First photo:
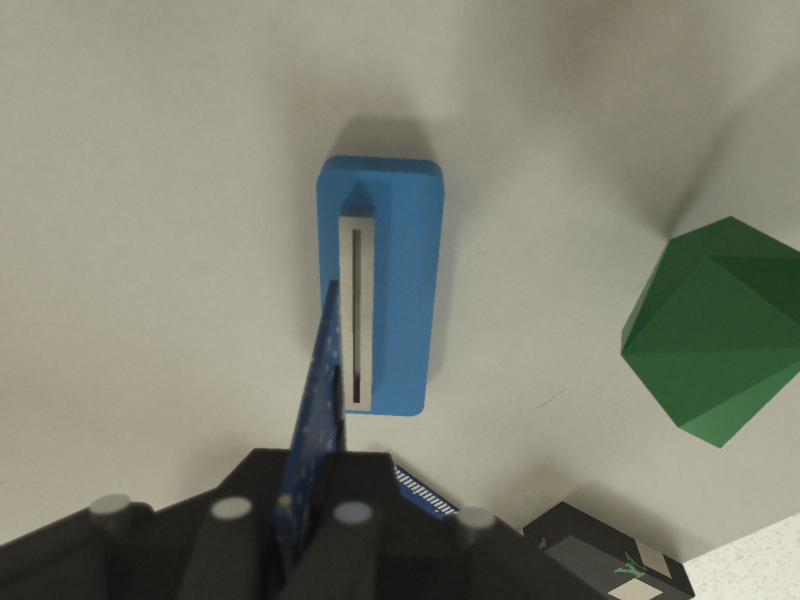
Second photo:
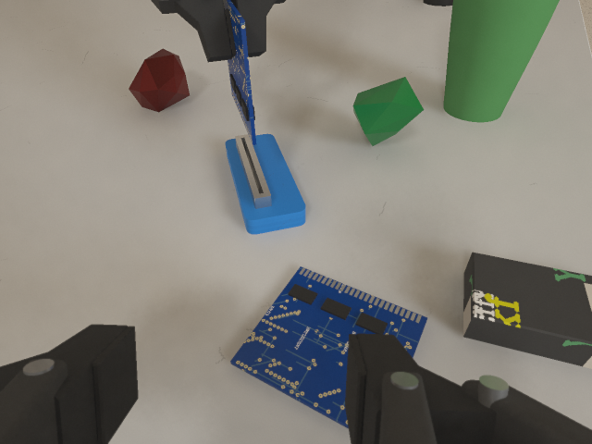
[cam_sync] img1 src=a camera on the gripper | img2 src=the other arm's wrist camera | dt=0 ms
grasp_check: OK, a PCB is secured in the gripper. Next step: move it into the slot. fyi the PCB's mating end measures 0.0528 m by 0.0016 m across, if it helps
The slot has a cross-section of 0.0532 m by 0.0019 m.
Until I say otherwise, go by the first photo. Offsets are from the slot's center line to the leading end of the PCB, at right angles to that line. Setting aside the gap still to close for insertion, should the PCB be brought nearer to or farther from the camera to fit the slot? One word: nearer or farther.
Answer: farther

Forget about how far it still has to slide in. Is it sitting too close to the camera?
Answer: Yes

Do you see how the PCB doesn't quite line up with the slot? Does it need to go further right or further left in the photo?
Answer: It needs to go further right.

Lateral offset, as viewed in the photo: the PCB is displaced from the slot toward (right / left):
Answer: Left
